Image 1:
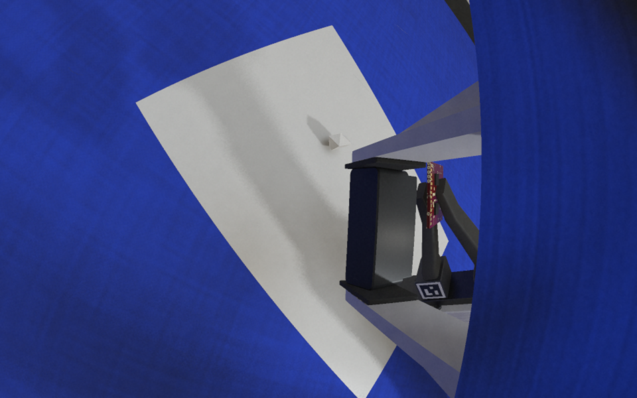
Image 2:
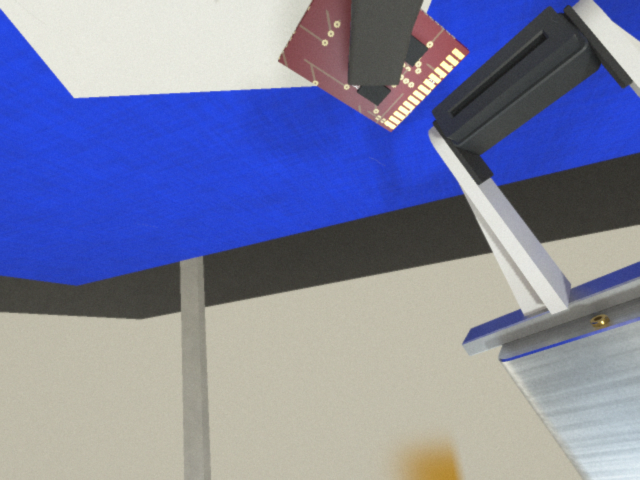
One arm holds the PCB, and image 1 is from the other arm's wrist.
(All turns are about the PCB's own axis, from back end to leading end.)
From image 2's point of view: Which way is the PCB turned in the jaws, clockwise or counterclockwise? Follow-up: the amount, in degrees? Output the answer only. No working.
Counterclockwise, 11°
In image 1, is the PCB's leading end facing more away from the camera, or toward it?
Toward
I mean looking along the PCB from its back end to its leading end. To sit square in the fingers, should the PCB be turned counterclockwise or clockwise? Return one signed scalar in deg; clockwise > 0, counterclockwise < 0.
+11
